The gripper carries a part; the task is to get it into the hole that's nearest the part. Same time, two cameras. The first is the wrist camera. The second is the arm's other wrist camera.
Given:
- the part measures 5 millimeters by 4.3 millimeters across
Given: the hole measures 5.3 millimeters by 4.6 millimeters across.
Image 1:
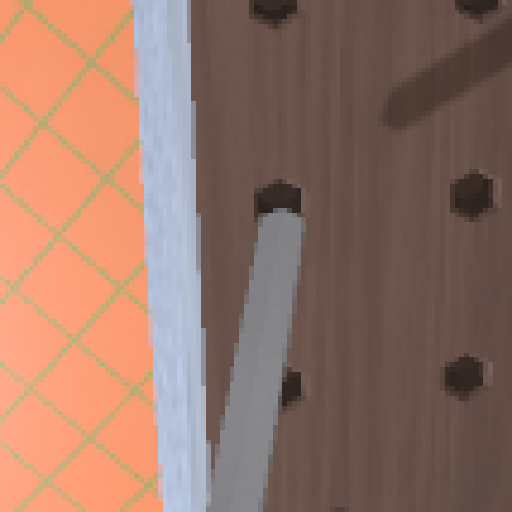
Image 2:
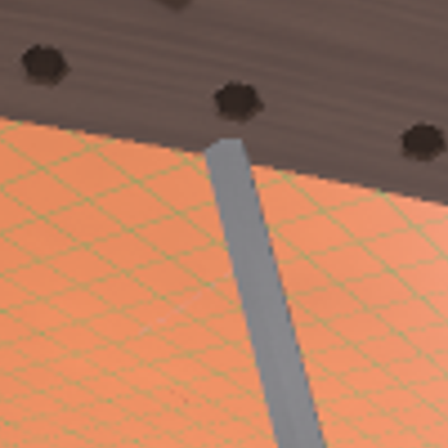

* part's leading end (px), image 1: (283, 225)
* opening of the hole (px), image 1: (280, 204)
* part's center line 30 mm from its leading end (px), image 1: (244, 455)
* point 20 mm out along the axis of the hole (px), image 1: (297, 283)
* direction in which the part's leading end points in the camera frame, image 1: [0.15, -0.61, 0.78]
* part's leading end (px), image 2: (224, 149)
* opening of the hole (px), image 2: (236, 102)
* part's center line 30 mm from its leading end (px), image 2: (289, 401)
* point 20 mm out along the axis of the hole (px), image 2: (227, 228)
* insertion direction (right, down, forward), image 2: [0.00, -0.83, 0.56]
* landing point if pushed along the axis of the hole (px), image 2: (228, 102)
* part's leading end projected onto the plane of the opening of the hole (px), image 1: (277, 197)
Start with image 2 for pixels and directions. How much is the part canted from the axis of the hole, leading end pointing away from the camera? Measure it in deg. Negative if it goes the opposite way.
-14
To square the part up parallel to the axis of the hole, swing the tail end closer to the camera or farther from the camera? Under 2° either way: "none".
closer
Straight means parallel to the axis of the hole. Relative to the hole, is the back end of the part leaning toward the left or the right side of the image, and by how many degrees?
Toward the right side, 16 degrees
